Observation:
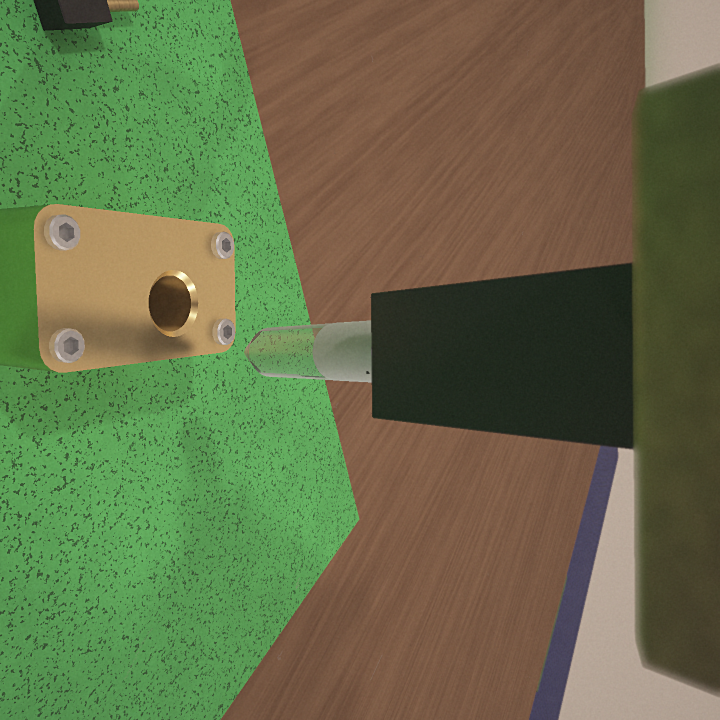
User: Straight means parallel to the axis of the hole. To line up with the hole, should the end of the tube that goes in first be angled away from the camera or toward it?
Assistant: toward

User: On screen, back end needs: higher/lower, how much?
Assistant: Lower, 3°

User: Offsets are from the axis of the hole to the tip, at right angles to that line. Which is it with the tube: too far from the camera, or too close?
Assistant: Too far from the camera, 16 mm.

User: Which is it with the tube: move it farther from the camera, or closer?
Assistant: Move it closer to the camera, 16 mm.

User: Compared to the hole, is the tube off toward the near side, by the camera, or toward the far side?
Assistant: Toward the far side, 16 mm.

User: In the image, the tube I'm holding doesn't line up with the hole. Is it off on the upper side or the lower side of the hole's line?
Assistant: lower
